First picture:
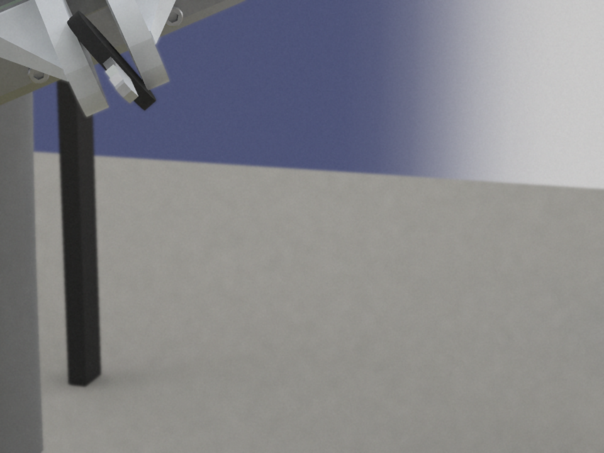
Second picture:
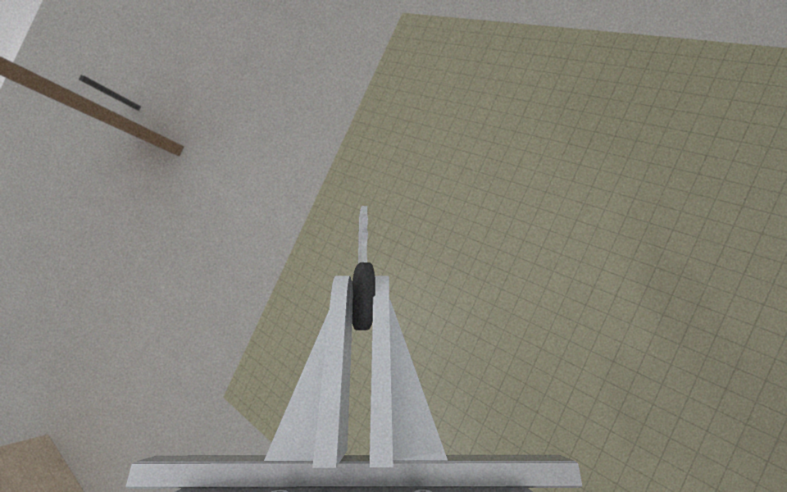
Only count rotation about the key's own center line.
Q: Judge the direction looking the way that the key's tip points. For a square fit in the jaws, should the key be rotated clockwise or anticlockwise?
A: Anticlockwise
